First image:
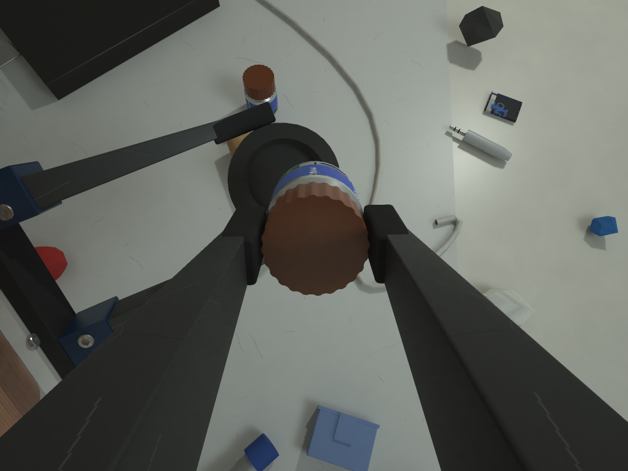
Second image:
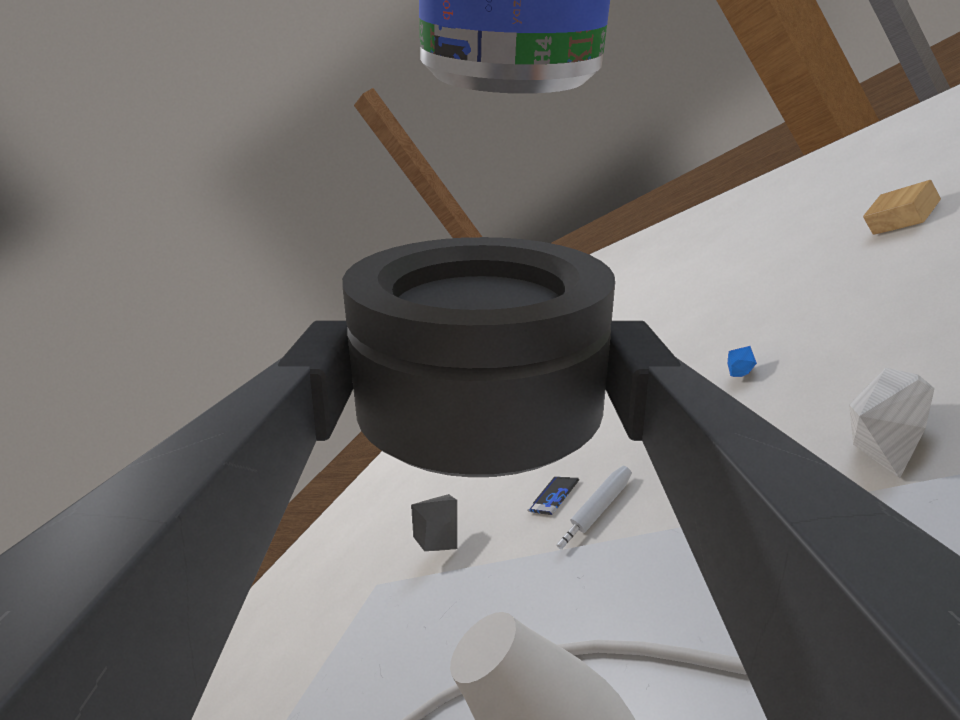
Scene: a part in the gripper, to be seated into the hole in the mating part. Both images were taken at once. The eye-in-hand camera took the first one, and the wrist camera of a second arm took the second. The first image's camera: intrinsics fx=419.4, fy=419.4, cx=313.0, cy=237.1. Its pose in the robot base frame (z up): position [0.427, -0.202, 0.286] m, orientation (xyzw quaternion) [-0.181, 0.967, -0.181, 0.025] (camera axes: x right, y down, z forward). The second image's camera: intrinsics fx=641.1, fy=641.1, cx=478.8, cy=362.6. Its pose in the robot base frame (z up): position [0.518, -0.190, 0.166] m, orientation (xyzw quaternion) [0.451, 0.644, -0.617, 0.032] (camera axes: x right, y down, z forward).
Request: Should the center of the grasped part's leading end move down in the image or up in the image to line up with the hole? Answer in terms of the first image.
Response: up

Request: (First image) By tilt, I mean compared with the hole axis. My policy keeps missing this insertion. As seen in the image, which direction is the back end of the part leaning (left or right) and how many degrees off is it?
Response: Left, 8 degrees

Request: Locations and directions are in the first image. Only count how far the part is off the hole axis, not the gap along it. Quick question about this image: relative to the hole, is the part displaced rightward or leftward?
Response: It's displaced rightward.

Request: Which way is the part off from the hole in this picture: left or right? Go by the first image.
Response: right

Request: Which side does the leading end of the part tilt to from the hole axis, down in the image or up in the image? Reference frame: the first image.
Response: up
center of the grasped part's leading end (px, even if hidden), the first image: (314, 201)
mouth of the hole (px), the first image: (285, 181)
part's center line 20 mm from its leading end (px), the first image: (315, 222)
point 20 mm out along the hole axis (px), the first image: (289, 190)
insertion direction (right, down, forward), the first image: [-0.13, -0.27, 0.95]
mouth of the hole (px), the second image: (478, 272)
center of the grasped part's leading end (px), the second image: (510, 76)
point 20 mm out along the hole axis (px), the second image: (477, 131)
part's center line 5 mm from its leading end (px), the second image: (512, 36)
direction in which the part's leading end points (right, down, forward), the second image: [-0.03, 0.82, 0.57]
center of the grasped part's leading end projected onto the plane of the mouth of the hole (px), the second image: (507, 261)
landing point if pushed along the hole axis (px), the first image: (304, 187)

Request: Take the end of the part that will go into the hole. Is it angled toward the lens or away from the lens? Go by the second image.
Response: Away from the lens

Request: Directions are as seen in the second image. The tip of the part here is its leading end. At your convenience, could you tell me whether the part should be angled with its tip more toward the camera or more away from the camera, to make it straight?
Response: Toward
